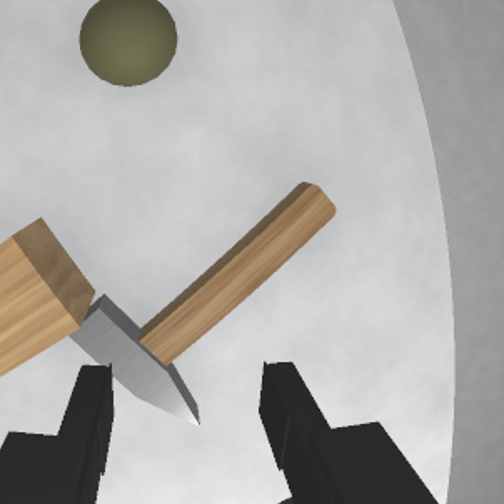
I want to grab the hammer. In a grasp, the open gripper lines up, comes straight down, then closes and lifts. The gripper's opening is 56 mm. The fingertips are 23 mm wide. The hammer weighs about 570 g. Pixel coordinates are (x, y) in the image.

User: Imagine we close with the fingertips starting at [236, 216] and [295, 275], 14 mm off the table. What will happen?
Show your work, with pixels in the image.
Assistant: Way in: clear.
The fingers overlap it by 7 mm from their tips.
Width at the pads: 25 mm
Once gripped, the pads press on it head-on.
Weight: about 570 g
Center of mass: [142, 351], 106 mm horizontally from the middle of where it's gripped
That's more twist than the pads can resist.
Answer: It swings in the fingers, since they grip too far from its center of mass.
